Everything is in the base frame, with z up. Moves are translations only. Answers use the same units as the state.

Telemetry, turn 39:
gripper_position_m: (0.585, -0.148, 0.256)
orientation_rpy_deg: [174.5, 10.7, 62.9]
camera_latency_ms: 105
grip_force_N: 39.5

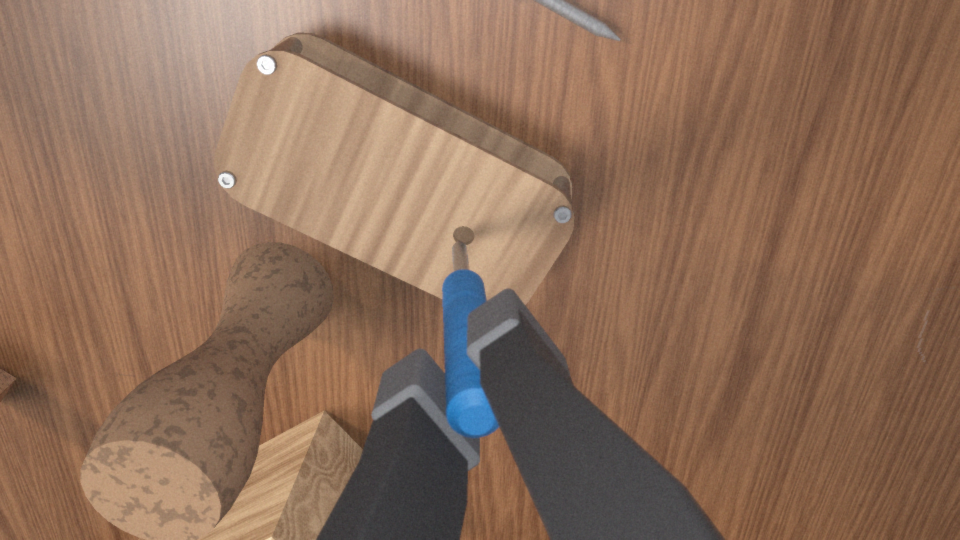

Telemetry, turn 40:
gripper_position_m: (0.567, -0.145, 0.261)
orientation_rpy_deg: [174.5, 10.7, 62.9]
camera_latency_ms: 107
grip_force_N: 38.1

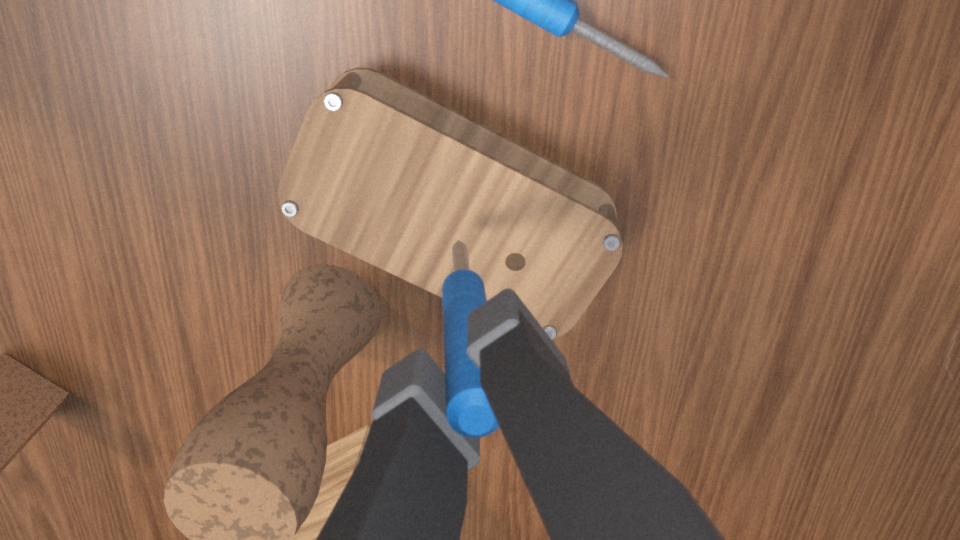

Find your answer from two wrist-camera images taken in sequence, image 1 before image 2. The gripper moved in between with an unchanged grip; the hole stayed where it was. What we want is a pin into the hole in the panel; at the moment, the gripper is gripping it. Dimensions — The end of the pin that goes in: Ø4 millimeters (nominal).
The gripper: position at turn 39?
(0.585, -0.148, 0.256)
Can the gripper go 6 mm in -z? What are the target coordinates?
(0.567, -0.145, 0.255)
